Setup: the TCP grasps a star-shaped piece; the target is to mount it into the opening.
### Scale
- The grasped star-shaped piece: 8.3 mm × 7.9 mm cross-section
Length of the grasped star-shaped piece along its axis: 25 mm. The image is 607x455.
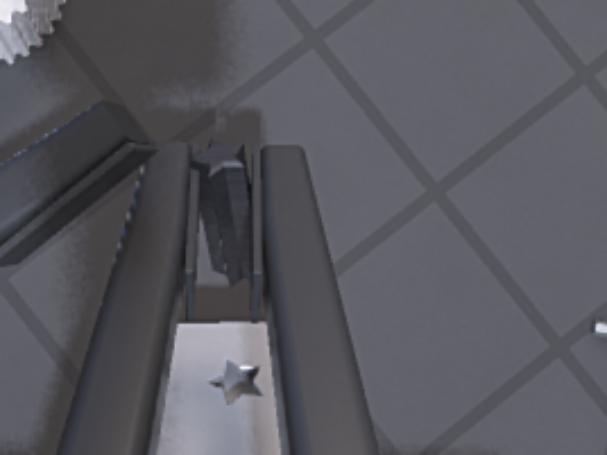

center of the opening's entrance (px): [236, 380]
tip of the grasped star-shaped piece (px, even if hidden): [239, 270]
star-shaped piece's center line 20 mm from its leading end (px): [223, 179]
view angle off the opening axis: 37.2°
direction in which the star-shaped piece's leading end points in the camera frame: [0.12, 0.66, 0.74]
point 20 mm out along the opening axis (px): [240, 306]
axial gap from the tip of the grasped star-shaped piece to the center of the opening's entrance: 24.0 mm
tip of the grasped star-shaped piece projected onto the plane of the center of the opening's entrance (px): [235, 361]
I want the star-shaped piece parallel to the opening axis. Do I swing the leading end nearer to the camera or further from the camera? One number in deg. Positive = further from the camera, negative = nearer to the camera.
-0.8
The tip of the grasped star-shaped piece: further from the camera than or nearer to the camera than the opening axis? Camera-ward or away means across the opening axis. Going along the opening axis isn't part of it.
further
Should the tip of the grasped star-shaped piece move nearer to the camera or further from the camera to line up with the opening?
nearer
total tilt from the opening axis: 8.3°
